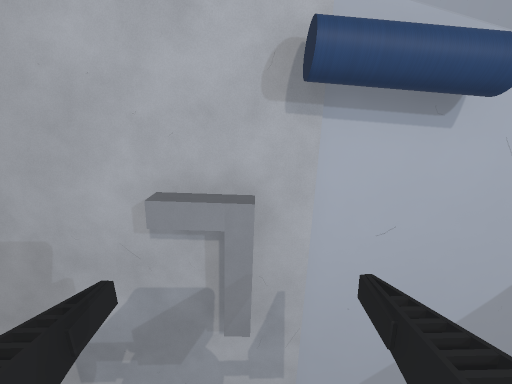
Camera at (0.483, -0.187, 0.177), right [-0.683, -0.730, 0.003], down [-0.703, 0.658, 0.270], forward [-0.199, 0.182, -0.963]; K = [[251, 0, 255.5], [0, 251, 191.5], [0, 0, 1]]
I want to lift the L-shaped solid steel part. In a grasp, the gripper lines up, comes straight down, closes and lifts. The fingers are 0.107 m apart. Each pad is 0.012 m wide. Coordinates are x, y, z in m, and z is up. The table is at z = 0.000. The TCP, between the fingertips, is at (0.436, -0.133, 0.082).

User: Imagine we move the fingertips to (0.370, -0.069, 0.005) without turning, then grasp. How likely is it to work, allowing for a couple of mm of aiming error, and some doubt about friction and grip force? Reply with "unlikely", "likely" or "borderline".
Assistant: borderline

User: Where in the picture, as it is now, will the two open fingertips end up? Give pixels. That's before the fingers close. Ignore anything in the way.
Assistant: (179, 325) and (307, 322)
